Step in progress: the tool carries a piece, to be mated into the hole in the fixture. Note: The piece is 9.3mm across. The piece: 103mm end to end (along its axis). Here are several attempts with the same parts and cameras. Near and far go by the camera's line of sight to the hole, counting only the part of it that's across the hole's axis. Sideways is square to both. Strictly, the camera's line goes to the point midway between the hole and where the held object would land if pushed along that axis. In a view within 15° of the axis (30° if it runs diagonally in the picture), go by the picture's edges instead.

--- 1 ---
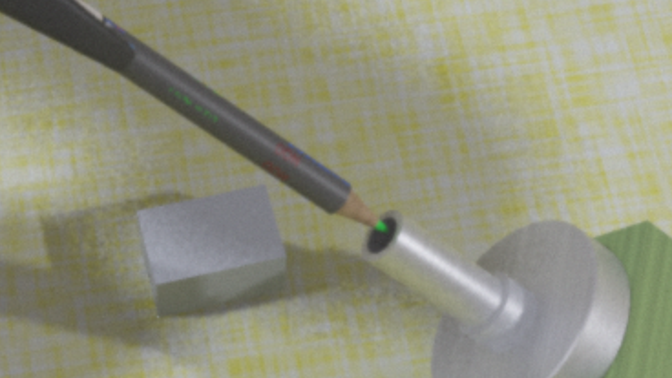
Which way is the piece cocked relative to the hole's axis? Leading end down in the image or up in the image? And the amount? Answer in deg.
0°
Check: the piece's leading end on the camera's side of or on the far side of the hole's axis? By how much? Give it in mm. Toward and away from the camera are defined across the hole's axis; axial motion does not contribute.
1 mm to the camera's side
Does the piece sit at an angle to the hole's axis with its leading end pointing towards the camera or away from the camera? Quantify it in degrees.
4° towards

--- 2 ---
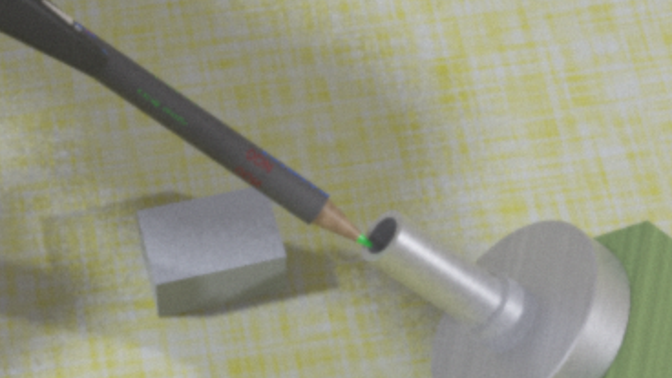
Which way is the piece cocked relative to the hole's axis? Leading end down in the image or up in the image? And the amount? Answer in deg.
1° down
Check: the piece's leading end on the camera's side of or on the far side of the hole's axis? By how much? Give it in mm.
1 mm to the far side
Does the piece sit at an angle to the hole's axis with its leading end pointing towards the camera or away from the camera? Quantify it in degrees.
21° towards

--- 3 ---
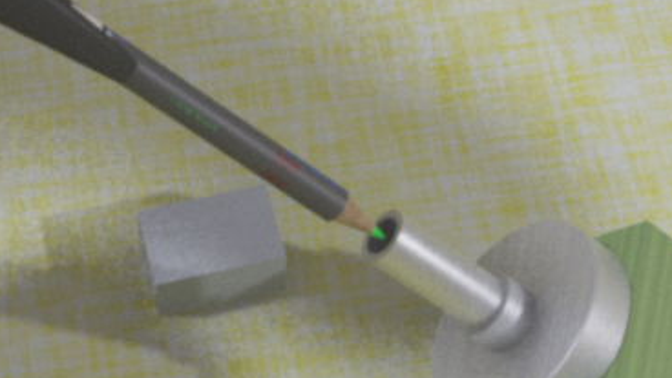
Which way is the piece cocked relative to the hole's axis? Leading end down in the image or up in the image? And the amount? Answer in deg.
0°
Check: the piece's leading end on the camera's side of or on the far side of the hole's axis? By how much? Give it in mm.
4 mm to the camera's side
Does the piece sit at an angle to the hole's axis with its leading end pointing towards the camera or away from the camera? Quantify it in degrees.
0°

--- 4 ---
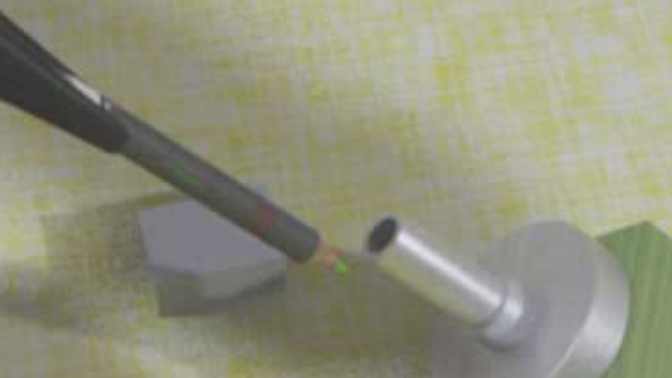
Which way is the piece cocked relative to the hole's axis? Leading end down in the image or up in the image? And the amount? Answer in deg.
1° up
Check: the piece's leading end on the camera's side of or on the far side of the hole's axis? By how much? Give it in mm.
1 mm to the far side
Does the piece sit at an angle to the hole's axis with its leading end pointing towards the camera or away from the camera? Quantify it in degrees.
13° away

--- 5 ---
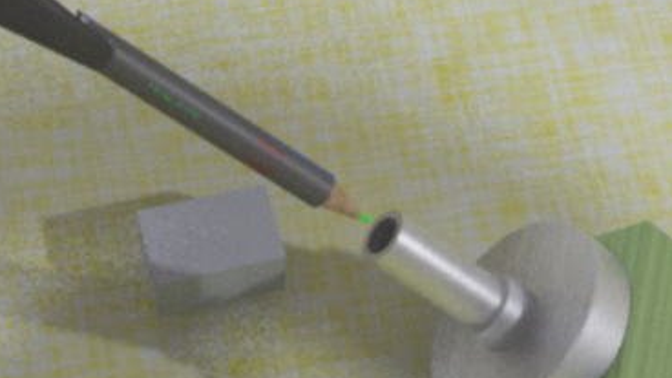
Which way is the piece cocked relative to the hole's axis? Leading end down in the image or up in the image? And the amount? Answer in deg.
1° up
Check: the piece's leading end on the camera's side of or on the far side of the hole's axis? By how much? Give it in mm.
17 mm to the camera's side
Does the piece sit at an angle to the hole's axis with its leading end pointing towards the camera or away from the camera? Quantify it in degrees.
2° away

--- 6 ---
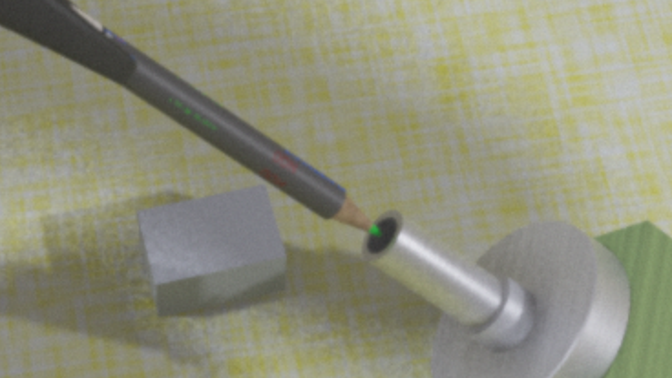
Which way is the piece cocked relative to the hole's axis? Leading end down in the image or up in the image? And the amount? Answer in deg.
0°
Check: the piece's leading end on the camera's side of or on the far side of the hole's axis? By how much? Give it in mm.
0 mm
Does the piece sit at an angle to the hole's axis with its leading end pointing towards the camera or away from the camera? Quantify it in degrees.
0°
